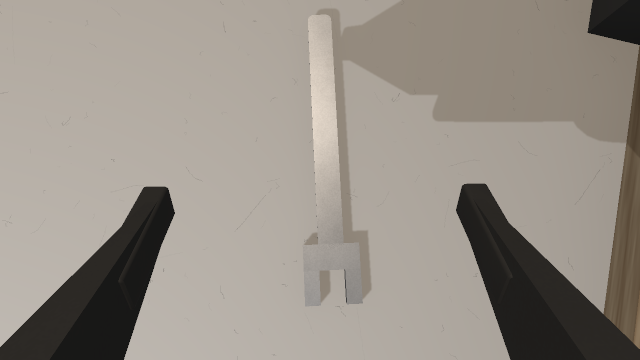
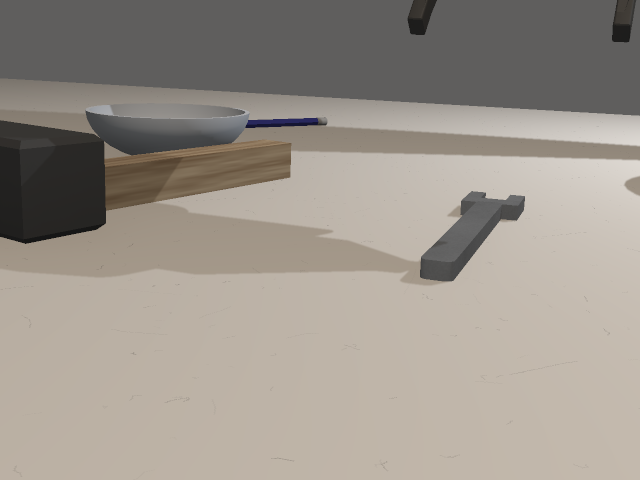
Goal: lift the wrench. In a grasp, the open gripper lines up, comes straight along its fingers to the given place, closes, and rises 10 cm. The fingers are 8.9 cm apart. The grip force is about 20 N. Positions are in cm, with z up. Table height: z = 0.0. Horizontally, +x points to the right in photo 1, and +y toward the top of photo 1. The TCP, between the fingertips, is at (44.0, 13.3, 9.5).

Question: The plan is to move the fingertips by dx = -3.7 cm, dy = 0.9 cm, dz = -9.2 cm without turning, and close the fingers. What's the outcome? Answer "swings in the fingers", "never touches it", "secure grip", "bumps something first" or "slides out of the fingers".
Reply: bumps something first
